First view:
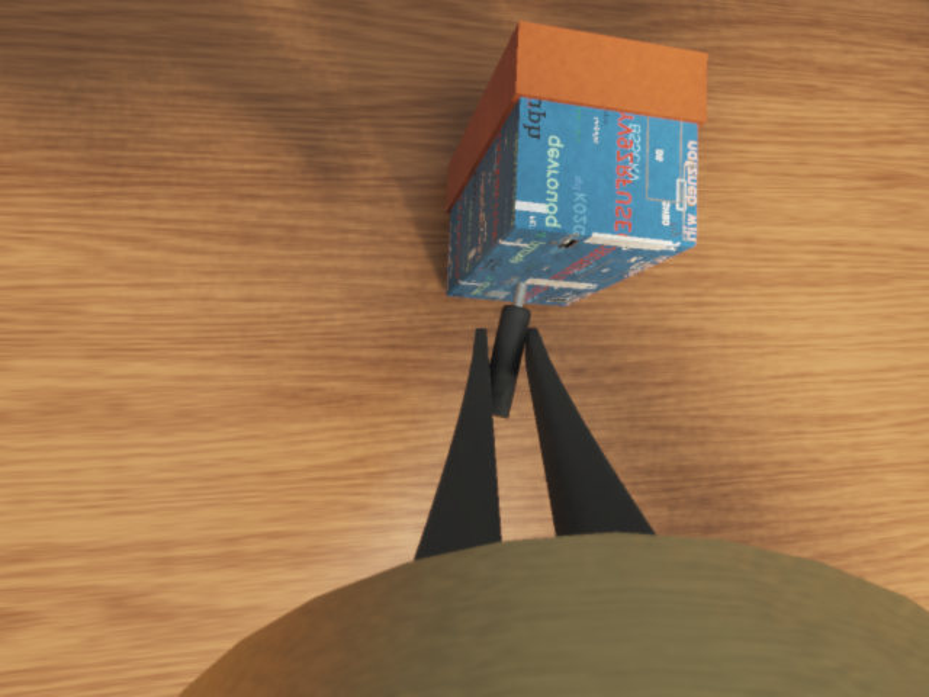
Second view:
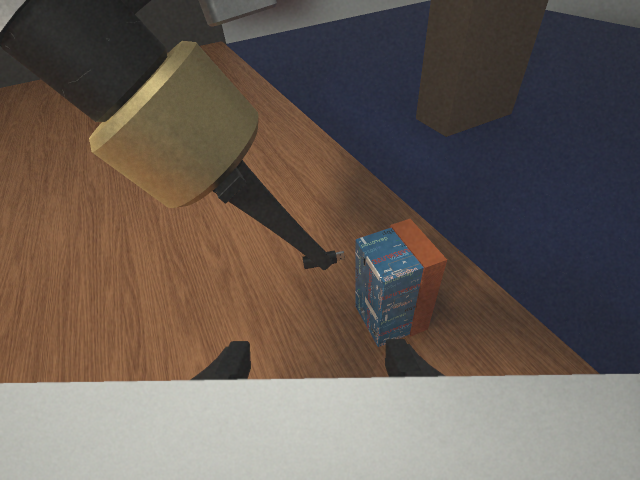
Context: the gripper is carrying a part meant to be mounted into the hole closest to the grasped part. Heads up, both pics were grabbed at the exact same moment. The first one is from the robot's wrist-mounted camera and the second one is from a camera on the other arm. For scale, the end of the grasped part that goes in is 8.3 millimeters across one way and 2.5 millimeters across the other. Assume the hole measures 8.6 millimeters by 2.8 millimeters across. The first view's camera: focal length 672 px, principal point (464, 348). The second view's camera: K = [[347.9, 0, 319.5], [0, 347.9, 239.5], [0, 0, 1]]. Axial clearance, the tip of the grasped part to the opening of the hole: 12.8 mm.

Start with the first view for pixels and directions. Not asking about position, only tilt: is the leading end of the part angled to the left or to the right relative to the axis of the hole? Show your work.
Leading end at (521, 285)
30 mm back along its center line: (497, 395)
If it were straight, that would be at (517, 398)
The difference has a component of 19.2 px to the left
At about 3.87 px/mm, that's 19.2 / 3.87 = 5.0 mm
Its tail end leans asin(5.0 / 30) = 10° that way, so its leading end points to the right
Answer: Right
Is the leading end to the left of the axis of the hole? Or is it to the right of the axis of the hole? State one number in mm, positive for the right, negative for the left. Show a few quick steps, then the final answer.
Leading end at (521, 285), hole at (567, 243)
Gap along the axis ≈ 12.8 mm
Pushed straight in, it lands at (523, 237)
Its miss has a component of 44.3 px to the left
Scale that way ≈ 3.74 px/mm
Offset = 44.3 / 3.74 = 11.8 mm
Answer: -11.8
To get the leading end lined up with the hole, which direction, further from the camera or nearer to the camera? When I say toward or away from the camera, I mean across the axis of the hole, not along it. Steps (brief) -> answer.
The first view: leading end at (521, 285), hole at (567, 243)
The second view: leading end at (343, 255), hole at (364, 261)
Let g be the gap along the axis, d the offset away from the first view's camera, and s the offset to the right in the first view
s ≈ -11.8 mm
In the first view it looks 10.9 mm out along the axis: 0.96 g + 0.27 d + 0.01 s = 10.9
In the second view it looks -10.7 mm across the axis (down is positive): 0.83 d + 0.55 s = -10.7
Solving: g = 12.9 mm, d = -5.1 mm
Answer: Further
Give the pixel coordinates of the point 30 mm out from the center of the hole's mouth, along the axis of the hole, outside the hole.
(564, 353)
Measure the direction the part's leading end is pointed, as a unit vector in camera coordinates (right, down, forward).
[0.22, -0.97, 0.14]
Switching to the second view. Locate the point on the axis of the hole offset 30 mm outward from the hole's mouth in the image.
(331, 273)
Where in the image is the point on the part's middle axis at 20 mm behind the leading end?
(320, 259)
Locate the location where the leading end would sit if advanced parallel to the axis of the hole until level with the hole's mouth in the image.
(357, 250)
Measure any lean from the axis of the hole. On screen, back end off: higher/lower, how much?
Higher, 8°
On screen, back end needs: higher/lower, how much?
Lower, 8°
